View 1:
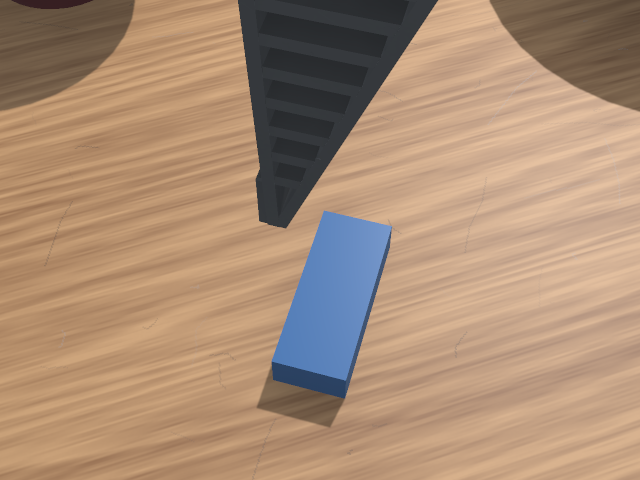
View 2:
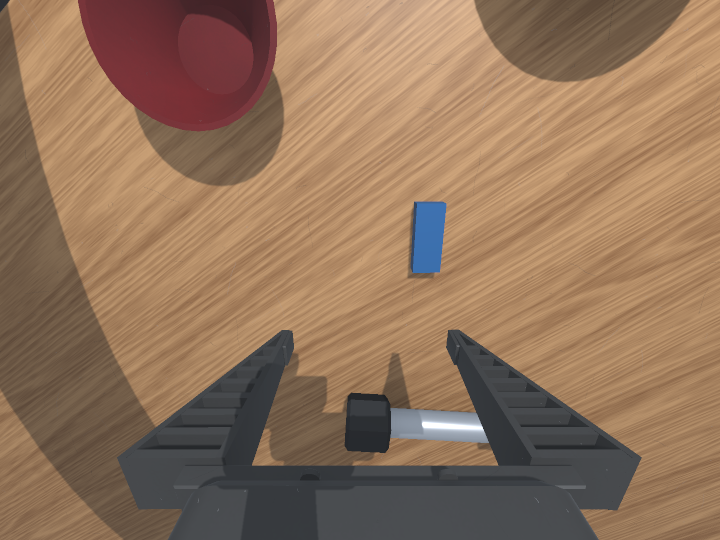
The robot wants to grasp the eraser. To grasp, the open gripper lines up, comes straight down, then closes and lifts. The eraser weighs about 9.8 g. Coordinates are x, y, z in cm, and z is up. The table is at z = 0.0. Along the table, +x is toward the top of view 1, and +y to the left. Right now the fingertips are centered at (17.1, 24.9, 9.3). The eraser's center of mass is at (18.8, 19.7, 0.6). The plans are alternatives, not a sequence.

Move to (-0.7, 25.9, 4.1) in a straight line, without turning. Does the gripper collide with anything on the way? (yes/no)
no

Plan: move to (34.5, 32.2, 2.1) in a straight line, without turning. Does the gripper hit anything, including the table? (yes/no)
yes

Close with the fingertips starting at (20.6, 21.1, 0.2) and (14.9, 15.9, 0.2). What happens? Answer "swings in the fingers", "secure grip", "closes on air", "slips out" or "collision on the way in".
secure grip
